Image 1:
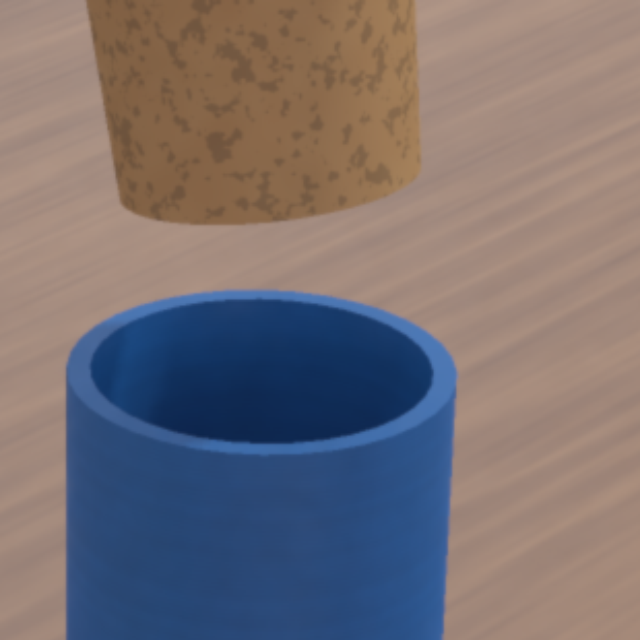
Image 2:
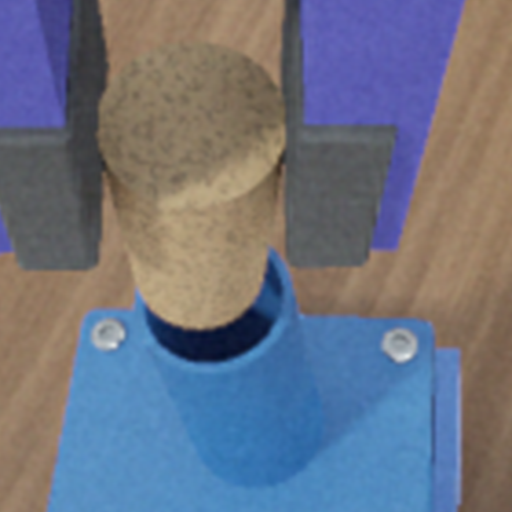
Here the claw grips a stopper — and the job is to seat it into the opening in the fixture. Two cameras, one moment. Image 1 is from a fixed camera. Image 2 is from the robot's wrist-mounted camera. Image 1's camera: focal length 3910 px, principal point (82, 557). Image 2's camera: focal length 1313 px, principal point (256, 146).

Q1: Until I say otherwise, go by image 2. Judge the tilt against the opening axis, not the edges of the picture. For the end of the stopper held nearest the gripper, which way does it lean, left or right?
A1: right
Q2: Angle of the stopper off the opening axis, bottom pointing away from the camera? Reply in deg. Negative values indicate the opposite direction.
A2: +7.6
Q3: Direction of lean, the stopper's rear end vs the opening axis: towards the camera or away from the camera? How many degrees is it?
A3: 7.6° towards
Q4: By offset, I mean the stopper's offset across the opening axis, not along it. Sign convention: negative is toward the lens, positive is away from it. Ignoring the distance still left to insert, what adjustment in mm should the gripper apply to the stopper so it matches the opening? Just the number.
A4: 1
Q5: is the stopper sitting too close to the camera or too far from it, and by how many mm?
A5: too close to the camera, 1 mm
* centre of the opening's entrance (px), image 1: (261, 368)
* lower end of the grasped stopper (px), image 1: (269, 181)
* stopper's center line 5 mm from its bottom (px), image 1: (260, 91)
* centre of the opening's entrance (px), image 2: (213, 298)
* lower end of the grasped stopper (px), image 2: (199, 267)
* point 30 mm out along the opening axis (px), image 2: (171, 180)
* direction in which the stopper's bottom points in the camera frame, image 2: [-0.02, 0.48, 0.88]
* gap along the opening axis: 11 mm
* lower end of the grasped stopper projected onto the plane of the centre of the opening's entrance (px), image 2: (213, 305)
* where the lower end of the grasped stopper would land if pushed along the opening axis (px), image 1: (264, 361)
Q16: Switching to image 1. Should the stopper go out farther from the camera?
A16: No
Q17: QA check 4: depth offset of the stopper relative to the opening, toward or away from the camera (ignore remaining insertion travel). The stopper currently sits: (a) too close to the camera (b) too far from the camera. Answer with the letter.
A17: b
